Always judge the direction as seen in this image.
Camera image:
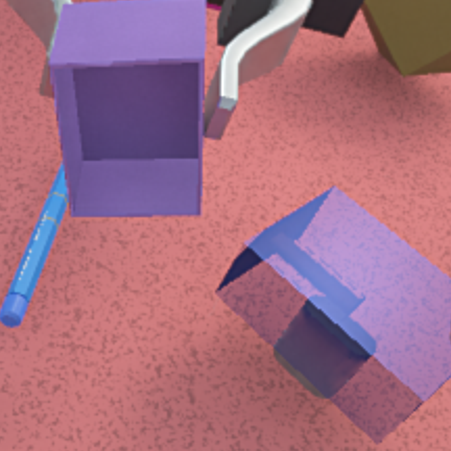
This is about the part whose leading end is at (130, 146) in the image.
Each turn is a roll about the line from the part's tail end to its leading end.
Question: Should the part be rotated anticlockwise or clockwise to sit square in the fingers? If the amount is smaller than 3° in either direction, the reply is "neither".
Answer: clockwise
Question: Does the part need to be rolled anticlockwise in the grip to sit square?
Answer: no
